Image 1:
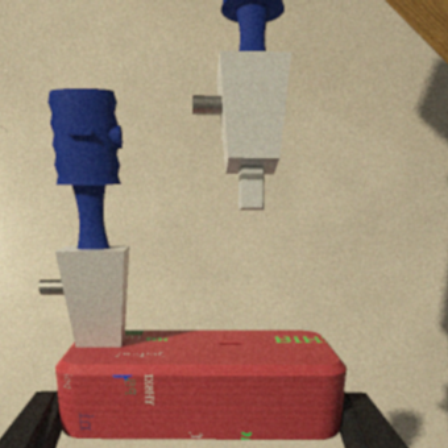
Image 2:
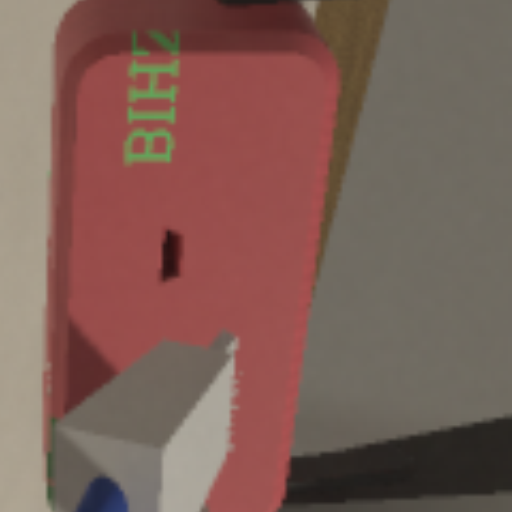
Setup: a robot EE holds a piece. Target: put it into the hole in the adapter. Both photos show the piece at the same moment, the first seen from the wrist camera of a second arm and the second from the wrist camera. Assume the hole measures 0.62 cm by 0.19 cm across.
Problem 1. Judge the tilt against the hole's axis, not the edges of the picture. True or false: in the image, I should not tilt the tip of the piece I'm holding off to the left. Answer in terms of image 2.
False

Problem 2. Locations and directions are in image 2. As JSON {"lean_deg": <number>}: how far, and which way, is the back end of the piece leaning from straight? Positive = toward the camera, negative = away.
{"lean_deg": 9}

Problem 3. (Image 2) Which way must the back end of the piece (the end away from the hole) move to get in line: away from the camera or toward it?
Away from the camera

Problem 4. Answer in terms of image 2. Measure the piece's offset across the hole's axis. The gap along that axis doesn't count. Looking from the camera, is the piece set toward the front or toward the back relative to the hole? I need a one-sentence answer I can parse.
It is set toward the front.

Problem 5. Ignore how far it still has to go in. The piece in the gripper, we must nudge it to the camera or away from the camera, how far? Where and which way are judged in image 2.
Away from the camera, 2.6 mm.

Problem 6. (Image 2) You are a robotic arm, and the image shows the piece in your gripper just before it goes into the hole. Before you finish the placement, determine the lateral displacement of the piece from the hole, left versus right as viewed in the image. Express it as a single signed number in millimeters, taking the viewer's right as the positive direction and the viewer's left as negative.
+2.9 mm

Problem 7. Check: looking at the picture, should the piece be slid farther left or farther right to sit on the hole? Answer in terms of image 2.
Farther left

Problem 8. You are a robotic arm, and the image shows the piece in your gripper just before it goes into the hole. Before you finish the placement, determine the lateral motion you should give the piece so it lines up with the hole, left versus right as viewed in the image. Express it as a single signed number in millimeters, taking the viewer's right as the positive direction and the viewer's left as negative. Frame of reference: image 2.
-2.9 mm
